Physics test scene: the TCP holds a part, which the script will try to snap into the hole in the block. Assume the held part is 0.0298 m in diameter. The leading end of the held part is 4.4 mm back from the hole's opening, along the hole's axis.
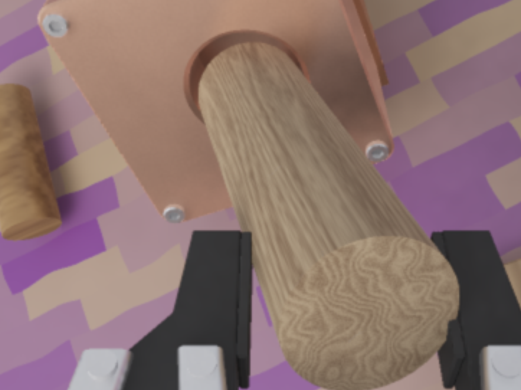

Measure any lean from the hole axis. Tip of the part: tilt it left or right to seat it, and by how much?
Right by 12°
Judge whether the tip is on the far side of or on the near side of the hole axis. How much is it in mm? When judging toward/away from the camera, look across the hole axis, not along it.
0.7 mm to the near side
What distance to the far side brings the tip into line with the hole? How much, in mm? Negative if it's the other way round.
0.7
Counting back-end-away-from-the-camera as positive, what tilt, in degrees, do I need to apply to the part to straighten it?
12 degrees
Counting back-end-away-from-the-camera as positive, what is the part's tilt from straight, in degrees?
-12 degrees
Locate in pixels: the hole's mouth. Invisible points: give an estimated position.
(246, 87)
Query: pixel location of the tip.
(250, 93)
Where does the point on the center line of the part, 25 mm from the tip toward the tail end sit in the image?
(268, 127)
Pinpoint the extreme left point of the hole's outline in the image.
(188, 83)
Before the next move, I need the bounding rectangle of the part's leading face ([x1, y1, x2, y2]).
[198, 42, 301, 141]
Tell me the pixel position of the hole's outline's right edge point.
(304, 90)
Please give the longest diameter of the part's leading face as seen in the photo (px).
105
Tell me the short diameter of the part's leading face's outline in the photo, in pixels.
97
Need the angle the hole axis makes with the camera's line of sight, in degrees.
31
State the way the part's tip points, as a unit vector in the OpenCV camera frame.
[-0.21, -0.41, 0.89]
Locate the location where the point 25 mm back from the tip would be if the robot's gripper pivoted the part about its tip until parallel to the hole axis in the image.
(248, 144)
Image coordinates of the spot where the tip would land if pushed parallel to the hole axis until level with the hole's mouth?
(251, 85)
